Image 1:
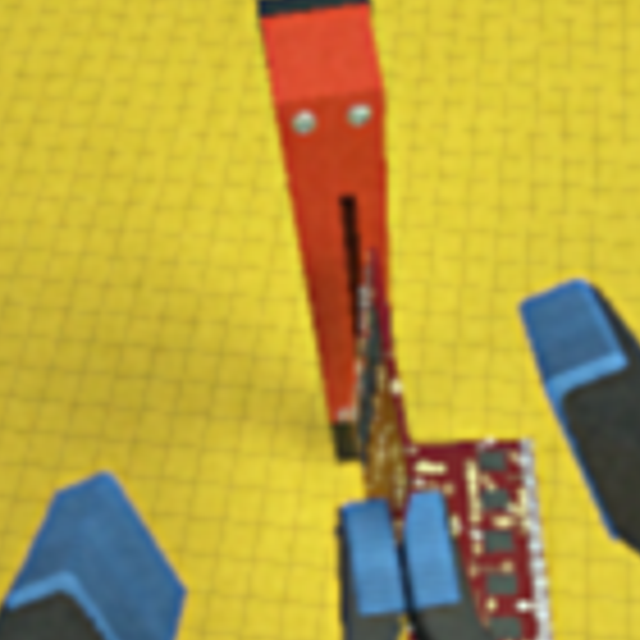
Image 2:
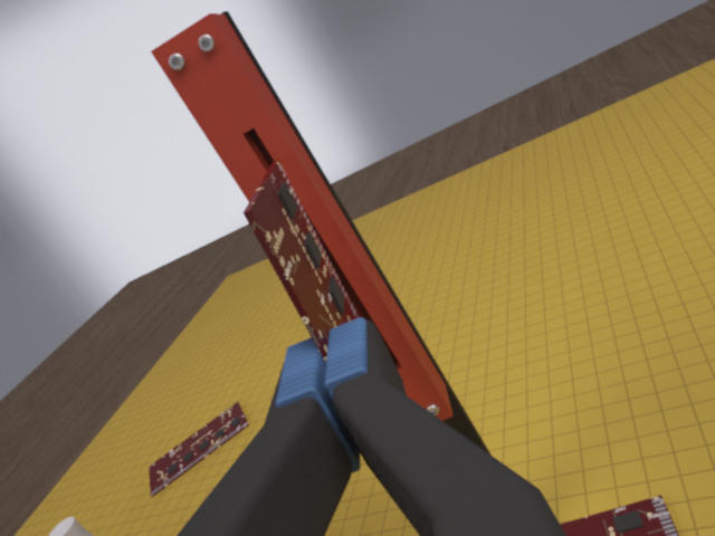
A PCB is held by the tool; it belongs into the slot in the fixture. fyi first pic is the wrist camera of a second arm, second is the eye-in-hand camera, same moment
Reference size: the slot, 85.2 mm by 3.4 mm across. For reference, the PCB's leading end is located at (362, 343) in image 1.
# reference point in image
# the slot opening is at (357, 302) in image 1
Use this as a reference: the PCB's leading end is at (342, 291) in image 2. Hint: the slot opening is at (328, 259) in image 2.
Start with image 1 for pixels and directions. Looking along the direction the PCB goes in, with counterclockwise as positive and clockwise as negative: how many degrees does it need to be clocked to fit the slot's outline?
5°
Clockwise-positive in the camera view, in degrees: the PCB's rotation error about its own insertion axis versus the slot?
5°
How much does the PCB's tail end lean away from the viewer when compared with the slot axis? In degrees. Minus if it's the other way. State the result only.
0
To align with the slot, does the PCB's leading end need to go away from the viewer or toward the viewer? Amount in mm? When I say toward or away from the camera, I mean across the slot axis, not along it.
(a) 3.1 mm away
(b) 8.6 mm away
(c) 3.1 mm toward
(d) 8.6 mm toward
d
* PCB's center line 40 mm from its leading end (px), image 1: (390, 518)
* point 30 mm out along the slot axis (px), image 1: (378, 430)
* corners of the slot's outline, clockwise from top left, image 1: (338, 196), (357, 193), (371, 379), (357, 381)
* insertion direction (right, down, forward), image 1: [-0.15, -0.86, 0.49]
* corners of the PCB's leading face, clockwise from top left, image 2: (276, 168), (281, 166), (399, 397), (395, 399)
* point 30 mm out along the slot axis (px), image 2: (323, 304)
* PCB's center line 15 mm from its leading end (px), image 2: (341, 315)
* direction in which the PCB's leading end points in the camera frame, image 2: [0.00, -0.38, 0.93]
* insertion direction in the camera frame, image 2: [0.00, -0.38, 0.93]
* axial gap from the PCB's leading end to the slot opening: 5.9 mm
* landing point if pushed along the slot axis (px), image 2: (343, 283)
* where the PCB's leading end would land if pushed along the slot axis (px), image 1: (358, 320)
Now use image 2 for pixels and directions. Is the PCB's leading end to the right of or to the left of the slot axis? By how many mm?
right, 4.8 mm
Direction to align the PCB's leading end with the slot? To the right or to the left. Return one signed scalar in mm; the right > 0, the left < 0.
-4.8
